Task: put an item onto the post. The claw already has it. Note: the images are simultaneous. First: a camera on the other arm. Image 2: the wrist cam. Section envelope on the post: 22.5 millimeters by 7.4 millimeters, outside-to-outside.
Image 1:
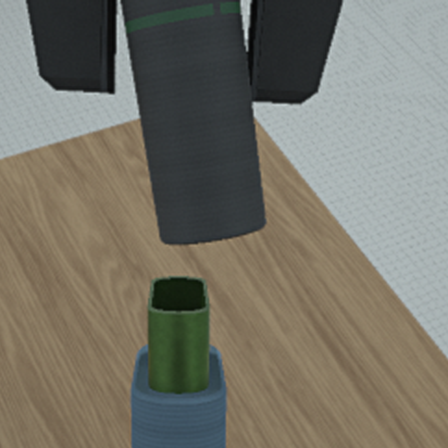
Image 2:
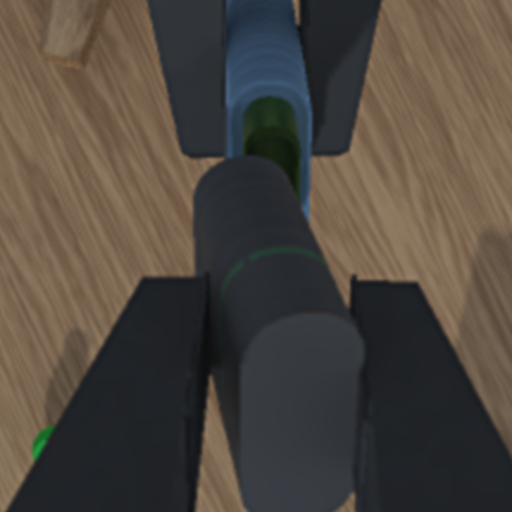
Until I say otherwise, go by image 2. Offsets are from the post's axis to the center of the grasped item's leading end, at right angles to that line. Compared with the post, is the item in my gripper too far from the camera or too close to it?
It's too far from the camera.

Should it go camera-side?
Yes.
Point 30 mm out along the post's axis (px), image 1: (178, 25)
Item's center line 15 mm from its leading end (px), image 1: (193, 95)
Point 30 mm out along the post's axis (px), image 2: (282, 337)
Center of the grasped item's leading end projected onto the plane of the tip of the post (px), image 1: (210, 289)
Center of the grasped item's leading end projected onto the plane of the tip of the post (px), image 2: (241, 221)
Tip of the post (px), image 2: (272, 203)
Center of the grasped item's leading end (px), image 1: (211, 224)
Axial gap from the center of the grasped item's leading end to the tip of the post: 8.0 mm
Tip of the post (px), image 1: (178, 293)

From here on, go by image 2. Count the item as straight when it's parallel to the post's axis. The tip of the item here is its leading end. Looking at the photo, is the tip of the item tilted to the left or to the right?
To the left.

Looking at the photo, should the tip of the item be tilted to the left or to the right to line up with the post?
To the right.
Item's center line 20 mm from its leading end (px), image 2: (273, 344)

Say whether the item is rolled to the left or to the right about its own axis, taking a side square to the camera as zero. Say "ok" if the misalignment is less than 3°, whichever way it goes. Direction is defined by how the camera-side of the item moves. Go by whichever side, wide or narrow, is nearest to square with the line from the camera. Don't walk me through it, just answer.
Right
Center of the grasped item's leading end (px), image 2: (242, 252)
